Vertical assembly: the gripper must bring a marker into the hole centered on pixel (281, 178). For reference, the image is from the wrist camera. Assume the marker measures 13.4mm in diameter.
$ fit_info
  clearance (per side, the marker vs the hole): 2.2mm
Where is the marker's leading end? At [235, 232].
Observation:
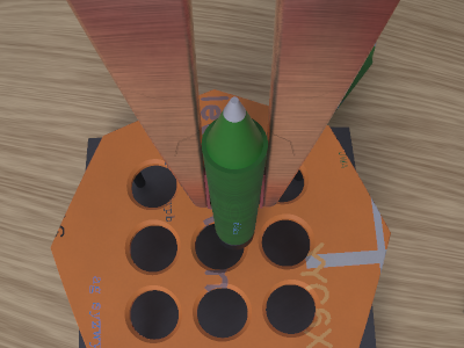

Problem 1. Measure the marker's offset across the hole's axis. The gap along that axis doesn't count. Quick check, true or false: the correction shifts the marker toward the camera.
False
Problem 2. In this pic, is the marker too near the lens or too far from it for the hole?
Too near
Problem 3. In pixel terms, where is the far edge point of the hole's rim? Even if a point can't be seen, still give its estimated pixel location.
[284, 157]
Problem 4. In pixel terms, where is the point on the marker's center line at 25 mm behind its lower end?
[235, 211]
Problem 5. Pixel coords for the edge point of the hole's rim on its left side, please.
[258, 174]
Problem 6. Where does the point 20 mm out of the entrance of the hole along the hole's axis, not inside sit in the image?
[287, 156]
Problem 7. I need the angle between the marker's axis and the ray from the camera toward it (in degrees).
14.4
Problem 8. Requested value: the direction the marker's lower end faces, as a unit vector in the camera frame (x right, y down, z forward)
[-0.01, 0.33, 0.95]
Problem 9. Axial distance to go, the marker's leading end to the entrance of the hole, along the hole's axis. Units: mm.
2.4 mm
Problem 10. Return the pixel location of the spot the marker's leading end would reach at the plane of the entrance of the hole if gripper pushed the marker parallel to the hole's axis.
[235, 233]
